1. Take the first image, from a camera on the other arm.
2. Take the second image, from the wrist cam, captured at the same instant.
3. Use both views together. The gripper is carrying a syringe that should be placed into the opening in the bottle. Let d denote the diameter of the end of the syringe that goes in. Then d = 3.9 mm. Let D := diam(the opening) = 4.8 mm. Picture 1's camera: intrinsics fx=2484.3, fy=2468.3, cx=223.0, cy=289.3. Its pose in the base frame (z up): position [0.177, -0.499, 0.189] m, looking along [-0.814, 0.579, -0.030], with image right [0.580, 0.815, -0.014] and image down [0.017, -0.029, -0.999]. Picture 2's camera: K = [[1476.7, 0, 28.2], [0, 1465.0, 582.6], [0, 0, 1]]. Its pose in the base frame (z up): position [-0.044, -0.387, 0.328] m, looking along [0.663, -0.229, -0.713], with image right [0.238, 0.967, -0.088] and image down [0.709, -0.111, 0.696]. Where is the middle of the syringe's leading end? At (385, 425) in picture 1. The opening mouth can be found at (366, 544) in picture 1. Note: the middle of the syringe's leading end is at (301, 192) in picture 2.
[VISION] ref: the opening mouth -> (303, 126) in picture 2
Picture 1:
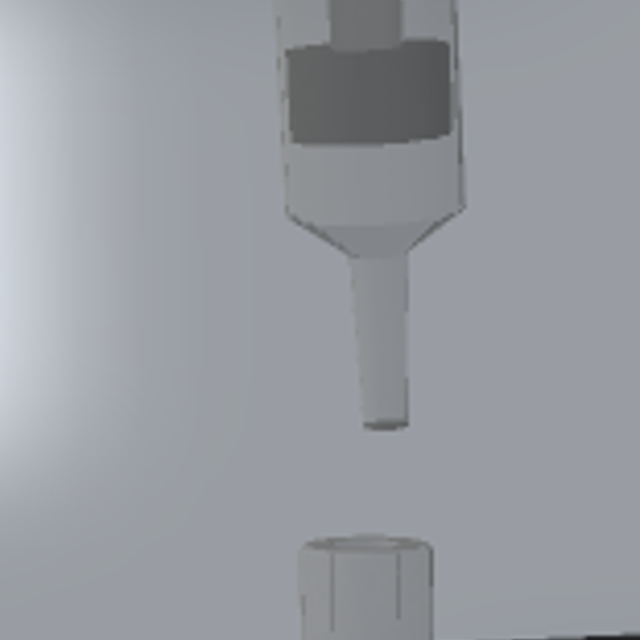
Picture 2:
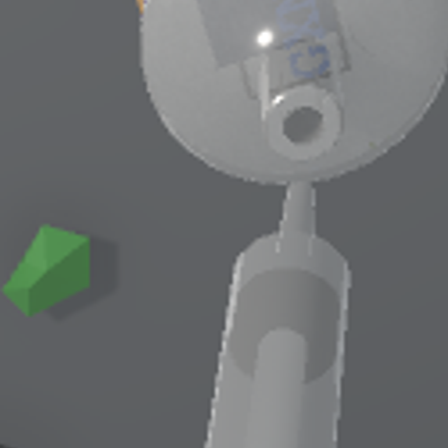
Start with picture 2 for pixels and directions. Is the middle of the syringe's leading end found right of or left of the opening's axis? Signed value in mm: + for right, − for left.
-0.9

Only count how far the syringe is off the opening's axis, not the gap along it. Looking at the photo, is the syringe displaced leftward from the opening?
Yes

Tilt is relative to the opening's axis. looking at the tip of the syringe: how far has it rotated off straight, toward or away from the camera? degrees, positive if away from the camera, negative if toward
-6°

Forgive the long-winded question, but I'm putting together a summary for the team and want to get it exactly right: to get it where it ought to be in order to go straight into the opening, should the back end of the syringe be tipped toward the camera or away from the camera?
Toward

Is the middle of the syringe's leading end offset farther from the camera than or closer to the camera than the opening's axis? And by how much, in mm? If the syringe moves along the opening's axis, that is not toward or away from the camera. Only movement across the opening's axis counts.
3.7 mm farther

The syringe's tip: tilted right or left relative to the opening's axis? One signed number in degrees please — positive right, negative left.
7

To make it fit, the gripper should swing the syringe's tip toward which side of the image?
Left
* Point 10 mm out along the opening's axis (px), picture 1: (364, 403)
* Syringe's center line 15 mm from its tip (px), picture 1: (375, 212)
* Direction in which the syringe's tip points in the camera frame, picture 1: [0.06, 0.98, 0.18]
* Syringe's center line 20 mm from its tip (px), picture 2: (287, 307)
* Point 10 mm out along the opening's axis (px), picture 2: (307, 168)
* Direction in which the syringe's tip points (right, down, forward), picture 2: [0.19, -0.77, 0.61]
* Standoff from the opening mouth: 8.7 mm
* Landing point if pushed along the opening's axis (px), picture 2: (298, 155)
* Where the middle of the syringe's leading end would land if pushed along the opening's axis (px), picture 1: (387, 550)

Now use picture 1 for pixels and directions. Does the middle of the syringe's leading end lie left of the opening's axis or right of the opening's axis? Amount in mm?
1.5 mm right

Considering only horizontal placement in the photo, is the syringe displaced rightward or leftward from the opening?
It's displaced rightward.
